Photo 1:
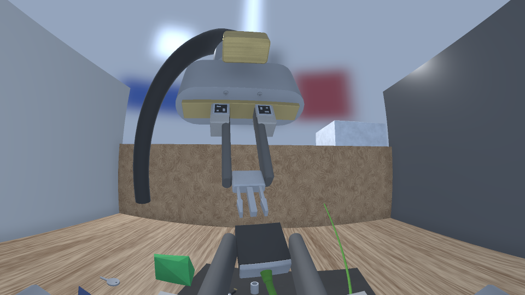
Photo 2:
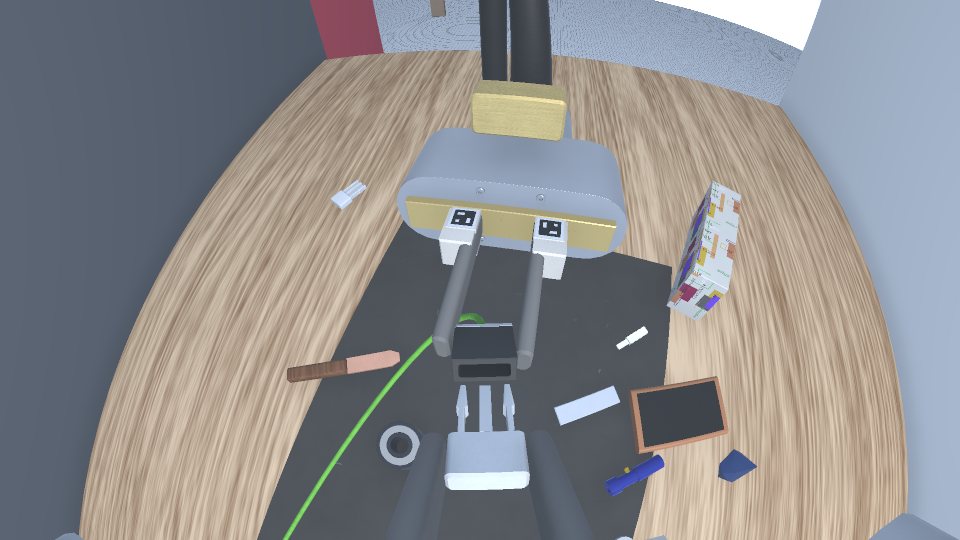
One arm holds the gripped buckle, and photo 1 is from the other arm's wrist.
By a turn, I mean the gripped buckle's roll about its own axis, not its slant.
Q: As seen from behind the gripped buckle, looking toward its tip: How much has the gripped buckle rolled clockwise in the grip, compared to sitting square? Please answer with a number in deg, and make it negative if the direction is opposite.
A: 0

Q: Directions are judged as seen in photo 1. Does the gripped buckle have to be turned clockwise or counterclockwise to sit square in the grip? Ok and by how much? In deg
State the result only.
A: 0°
